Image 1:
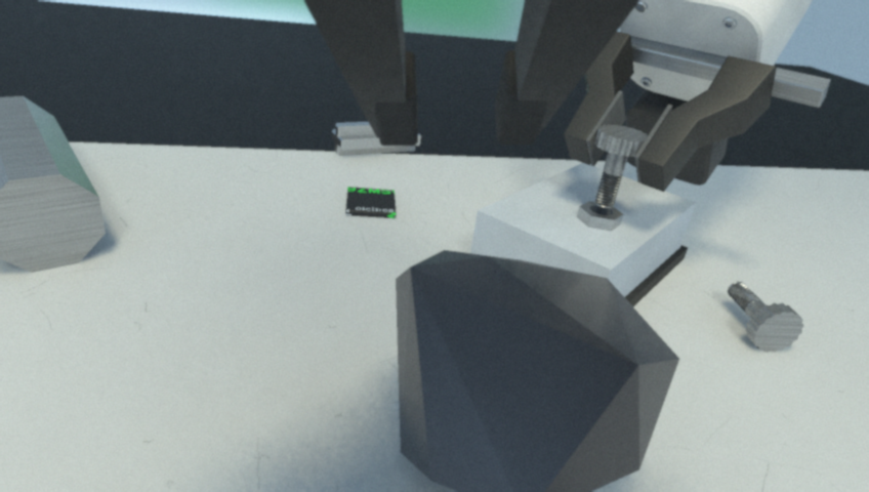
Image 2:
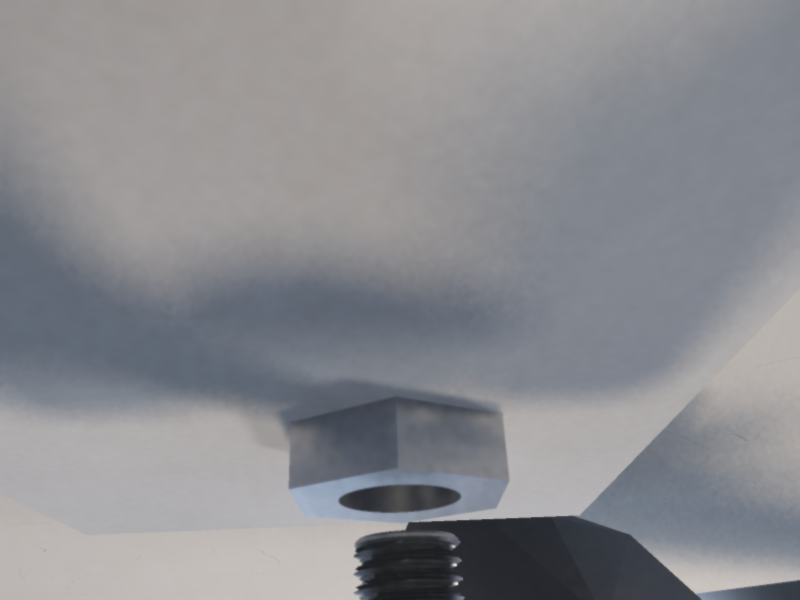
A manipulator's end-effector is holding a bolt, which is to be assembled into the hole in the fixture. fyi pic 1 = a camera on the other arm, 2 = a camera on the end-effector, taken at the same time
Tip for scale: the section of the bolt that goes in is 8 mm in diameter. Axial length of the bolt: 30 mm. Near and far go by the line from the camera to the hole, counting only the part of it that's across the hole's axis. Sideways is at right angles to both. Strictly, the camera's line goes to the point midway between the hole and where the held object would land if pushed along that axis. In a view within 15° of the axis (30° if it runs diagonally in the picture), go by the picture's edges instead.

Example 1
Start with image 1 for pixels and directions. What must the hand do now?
It's lined up and straight, so guide it straight in.
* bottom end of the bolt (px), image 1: [603, 204]
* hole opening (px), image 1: [601, 210]
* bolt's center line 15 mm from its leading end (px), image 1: [613, 169]
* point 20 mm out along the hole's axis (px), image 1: [614, 164]
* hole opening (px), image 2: [399, 499]
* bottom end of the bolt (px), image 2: [406, 539]
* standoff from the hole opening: 2.9 mm
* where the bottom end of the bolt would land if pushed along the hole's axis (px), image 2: [404, 499]
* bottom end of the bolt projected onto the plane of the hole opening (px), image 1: [602, 210]
